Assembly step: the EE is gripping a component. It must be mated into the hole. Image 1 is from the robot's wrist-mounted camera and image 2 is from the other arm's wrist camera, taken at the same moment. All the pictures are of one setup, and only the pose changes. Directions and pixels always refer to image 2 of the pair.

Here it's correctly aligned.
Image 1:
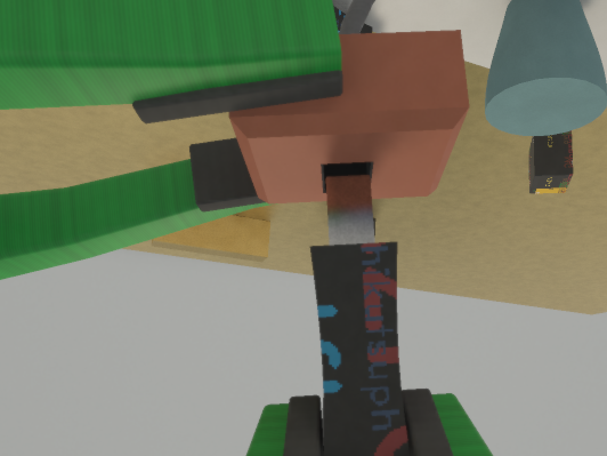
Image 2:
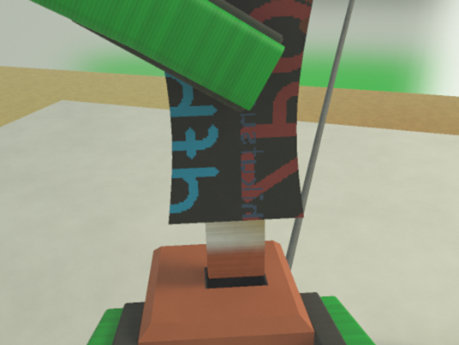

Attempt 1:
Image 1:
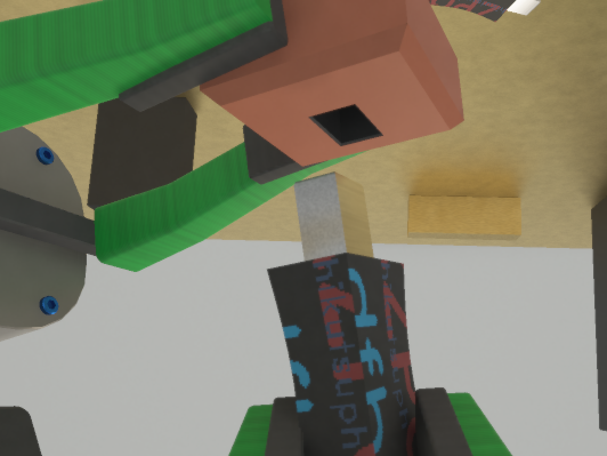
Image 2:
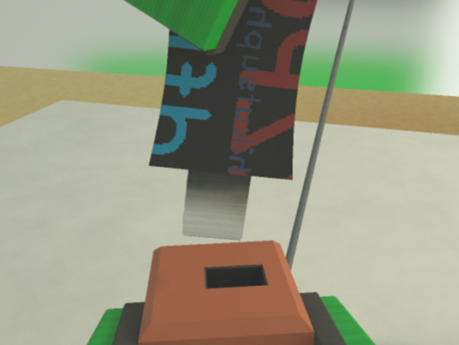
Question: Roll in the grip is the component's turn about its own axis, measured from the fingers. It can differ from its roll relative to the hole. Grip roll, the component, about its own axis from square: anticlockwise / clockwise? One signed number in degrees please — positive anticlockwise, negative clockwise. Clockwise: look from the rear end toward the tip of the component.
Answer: +25
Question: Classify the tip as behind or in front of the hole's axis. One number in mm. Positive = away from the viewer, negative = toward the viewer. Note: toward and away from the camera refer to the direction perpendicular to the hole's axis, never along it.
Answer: -2.2
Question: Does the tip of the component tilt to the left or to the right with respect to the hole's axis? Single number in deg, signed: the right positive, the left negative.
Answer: -9
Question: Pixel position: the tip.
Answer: (211, 230)
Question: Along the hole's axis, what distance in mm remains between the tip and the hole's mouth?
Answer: 12.9 mm
